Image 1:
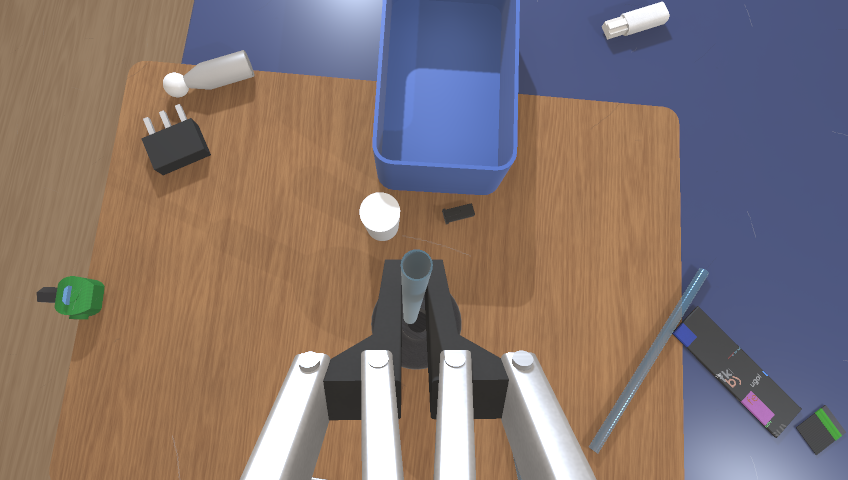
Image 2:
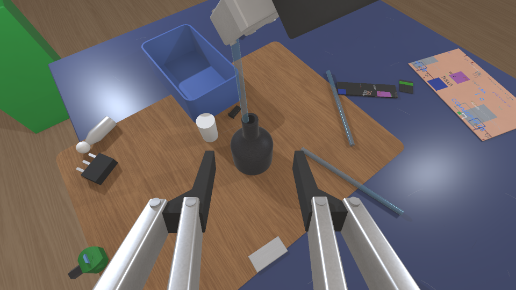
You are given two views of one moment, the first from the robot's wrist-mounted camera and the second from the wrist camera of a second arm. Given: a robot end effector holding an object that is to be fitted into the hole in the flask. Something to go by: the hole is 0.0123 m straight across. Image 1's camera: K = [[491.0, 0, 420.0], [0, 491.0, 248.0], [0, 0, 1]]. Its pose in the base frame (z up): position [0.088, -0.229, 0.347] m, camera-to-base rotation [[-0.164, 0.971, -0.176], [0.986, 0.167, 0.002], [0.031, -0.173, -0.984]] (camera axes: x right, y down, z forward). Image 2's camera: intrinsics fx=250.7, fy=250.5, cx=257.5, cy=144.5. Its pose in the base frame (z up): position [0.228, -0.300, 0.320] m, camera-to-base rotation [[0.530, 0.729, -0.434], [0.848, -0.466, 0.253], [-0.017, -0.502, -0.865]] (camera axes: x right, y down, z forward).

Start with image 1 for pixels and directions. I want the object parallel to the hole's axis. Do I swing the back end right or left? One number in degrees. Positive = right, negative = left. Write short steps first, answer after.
Leading end at (410,317)
50 mm back along its center line: (411,308)
If it were straight, that would be at (411,312)
The difference has a component of 0.2 px left
At about 2.42 px/mm, that's 0.2 / 2.42 = 0.1 mm
Its back end leans asin(0.1 / 50) = 0° that way
Answer: 0
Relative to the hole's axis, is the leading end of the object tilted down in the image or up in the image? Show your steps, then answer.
Leading end at (410,317)
50 mm back along its center line: (411,308)
If it were straight, that would be at (411,312)
The difference has a component of 4.7 px up in the image
At about 2.44 px/mm, that's 4.7 / 2.44 = 1.9 mm
Its back end leans asin(1.9 / 50) = 2° that way, so its leading end points down in the image
Answer: Down
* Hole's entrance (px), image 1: (419,320)
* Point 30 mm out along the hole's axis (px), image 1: (420,318)
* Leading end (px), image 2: (245,120)
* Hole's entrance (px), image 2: (249,119)
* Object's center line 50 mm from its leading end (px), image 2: (241,88)
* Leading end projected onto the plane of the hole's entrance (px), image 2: (245,120)
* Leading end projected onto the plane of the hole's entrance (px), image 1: (410,317)
